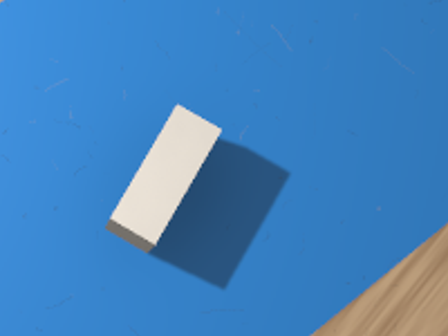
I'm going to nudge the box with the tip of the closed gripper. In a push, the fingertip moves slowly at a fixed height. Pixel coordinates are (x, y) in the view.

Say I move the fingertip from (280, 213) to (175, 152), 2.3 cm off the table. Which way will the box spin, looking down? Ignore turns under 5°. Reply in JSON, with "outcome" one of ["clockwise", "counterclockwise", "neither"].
{"outcome": "counterclockwise"}
